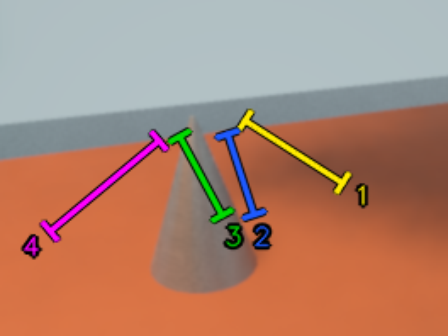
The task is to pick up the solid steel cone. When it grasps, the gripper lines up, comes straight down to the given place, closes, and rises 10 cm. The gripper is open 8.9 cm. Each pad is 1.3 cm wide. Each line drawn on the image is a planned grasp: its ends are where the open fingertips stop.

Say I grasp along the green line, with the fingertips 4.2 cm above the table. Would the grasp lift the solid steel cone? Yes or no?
Yes
